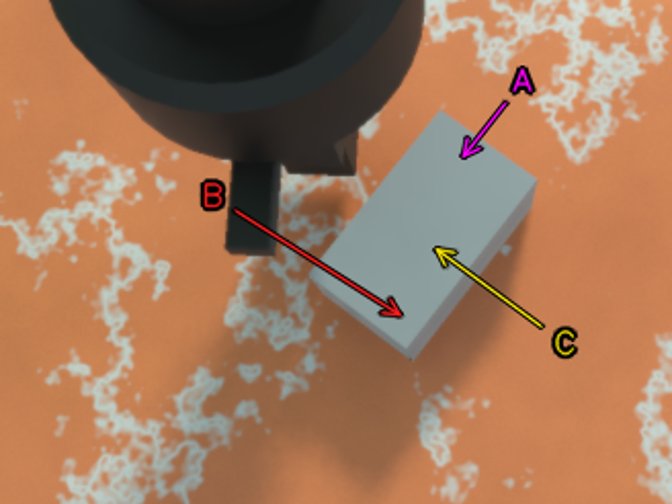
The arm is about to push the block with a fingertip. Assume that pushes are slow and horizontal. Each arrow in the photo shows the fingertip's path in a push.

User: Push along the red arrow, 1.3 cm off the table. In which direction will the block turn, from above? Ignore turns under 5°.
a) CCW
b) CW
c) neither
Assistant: a
